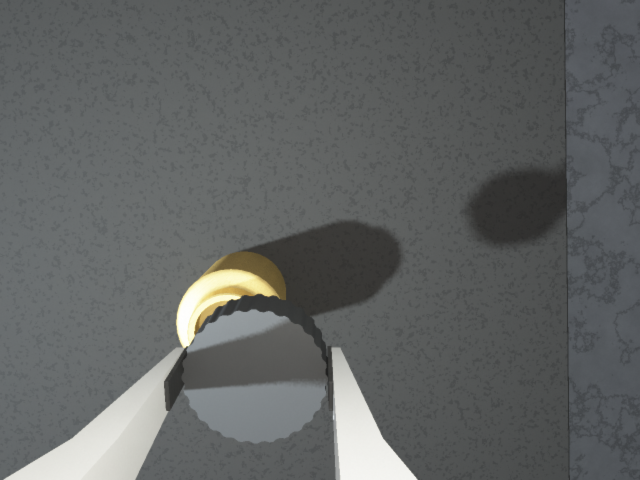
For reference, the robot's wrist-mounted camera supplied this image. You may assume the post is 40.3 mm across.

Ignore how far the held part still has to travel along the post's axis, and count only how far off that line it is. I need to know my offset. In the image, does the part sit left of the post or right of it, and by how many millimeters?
Right of it, 16.2 mm

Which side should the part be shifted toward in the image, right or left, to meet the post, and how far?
Left, 16.2 mm

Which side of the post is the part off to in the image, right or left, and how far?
Right, 16.2 mm

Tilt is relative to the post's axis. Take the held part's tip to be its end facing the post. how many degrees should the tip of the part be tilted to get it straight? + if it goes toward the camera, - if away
-8°

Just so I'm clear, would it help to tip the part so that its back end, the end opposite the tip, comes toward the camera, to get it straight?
Yes

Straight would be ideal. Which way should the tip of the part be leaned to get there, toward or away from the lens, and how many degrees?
Away from the lens, 8°

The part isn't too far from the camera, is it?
No, it isn't.
